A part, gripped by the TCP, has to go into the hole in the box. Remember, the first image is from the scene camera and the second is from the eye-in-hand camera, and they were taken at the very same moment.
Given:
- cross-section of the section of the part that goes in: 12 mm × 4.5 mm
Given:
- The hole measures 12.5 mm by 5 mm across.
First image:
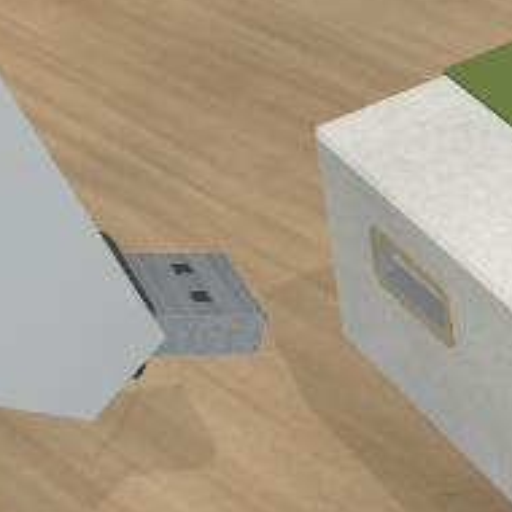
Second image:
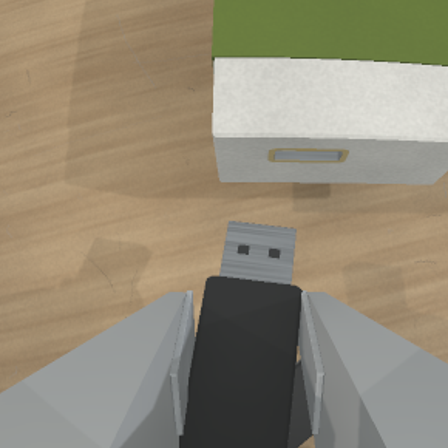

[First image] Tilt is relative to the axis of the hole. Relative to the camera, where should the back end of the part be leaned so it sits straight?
Away from the camera
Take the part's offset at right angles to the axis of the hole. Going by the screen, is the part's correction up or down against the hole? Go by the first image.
The correction is down on the screen.
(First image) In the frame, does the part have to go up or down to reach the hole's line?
It has to go down in the frame.
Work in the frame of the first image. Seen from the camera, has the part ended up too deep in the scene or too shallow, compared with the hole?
Too deep
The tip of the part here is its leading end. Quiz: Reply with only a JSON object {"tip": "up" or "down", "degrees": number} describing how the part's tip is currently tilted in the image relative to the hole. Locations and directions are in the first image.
{"tip": "down", "degrees": 20}
